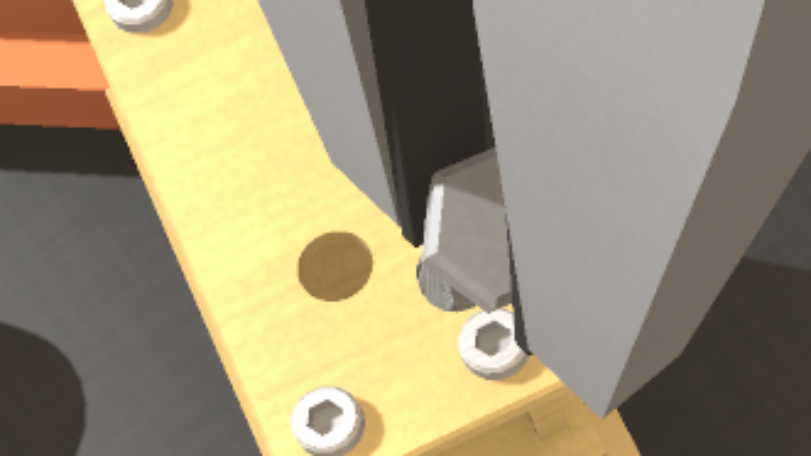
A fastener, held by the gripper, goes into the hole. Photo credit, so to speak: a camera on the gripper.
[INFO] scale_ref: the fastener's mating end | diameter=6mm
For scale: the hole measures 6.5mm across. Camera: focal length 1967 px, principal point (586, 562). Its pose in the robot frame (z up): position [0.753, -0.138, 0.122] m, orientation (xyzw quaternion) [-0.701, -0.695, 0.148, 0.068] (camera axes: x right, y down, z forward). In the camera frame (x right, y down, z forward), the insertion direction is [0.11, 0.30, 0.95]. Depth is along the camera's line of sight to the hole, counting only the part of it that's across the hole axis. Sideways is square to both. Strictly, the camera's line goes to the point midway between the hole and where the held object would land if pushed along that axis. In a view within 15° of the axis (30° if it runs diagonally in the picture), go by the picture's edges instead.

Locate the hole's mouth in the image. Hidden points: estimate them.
(335, 266)
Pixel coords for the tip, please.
(453, 275)
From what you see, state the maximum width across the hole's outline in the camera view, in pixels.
77 px
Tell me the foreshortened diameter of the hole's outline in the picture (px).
68 px
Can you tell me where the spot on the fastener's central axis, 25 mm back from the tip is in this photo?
(495, 232)
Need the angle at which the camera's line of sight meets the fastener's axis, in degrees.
9.0°
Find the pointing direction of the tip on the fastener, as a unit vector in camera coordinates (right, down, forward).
[-0.18, -0.03, 0.98]
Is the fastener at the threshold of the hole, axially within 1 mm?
no
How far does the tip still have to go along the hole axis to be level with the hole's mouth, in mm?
9 mm
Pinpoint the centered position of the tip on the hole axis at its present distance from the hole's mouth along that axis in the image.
(308, 216)
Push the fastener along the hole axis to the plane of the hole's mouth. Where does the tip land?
(472, 322)
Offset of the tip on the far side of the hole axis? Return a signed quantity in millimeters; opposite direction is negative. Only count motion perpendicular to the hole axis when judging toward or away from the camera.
-10
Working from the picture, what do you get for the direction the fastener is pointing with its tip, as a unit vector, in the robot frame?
[-0.33, -0.28, -0.90]
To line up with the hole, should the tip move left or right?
left
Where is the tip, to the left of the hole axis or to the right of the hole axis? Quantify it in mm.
right, 8 mm
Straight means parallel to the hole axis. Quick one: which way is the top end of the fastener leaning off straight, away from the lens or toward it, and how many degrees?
Toward the lens, 24.7°
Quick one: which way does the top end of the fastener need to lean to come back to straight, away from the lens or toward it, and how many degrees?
Away from the lens, 24.7°
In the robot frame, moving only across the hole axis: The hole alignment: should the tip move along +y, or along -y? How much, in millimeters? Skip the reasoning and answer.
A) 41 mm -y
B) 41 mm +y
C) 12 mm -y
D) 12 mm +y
C
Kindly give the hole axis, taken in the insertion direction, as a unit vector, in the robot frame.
[0.00, 0.00, -1.00]
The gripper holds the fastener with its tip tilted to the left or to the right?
The tip is tilted to the left.
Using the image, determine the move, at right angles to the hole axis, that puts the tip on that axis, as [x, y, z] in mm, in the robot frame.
[-5.7, -11.9, 0.0]
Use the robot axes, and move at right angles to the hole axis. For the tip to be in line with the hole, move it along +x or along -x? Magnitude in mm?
-x, 6 mm
